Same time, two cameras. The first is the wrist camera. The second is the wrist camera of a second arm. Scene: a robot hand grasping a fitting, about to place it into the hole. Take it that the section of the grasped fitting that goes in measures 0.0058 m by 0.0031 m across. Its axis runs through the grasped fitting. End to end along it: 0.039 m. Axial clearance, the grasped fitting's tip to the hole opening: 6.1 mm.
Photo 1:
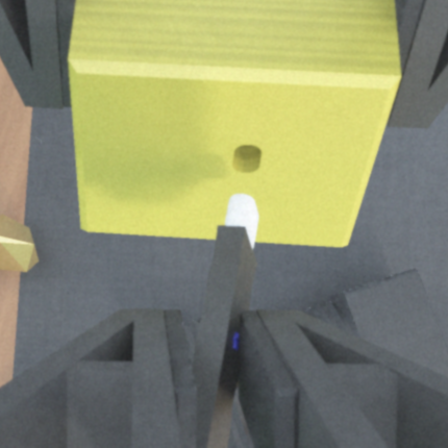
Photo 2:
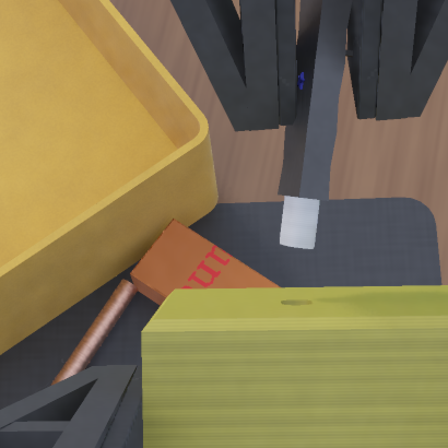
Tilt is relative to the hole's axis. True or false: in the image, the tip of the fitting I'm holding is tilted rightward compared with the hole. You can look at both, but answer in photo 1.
True
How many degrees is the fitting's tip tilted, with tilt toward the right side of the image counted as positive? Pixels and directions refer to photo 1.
8°
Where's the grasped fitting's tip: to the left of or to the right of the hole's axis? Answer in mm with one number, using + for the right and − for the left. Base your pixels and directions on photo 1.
-0.2
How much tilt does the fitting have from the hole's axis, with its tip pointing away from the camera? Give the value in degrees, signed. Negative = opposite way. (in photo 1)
+1
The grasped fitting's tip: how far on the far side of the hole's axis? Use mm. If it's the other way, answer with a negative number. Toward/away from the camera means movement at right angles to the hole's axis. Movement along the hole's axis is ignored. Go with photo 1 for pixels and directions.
+1.5
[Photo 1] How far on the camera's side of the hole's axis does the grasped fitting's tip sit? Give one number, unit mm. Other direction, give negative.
-1.5
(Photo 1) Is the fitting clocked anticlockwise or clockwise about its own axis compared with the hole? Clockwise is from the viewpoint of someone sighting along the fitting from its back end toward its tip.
Anticlockwise
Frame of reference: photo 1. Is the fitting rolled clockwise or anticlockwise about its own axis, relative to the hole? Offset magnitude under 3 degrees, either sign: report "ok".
Anticlockwise
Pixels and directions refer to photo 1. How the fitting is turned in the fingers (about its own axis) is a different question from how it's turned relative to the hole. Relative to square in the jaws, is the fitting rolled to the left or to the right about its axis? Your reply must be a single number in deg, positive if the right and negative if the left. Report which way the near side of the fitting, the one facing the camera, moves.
-15
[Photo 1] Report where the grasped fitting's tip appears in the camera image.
[244, 207]
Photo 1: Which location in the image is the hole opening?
[246, 159]
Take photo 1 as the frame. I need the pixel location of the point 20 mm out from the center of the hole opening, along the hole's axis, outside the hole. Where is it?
[245, 302]
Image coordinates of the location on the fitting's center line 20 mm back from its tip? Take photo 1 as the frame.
[218, 354]
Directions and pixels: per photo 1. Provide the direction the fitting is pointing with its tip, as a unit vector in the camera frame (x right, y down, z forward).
[0.22, -0.80, 0.55]
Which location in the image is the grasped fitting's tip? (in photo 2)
[296, 246]
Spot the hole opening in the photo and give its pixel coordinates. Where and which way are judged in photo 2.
[296, 302]
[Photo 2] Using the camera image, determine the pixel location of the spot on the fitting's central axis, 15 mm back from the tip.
[312, 112]
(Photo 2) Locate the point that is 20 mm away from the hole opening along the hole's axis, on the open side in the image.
[294, 120]
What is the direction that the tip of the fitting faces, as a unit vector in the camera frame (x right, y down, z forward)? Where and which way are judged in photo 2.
[-0.12, 0.99, 0.03]
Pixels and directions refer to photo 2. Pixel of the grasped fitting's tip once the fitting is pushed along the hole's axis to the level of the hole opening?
[297, 301]
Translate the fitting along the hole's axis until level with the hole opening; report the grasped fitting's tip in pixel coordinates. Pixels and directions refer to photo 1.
[244, 166]
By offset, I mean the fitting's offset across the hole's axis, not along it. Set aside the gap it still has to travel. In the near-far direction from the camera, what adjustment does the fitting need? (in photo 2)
Move it nearer the camera.
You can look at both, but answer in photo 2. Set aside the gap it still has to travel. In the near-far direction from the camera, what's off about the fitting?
It's too far from the camera.
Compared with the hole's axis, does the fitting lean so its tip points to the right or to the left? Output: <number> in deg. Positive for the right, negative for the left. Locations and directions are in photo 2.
-8
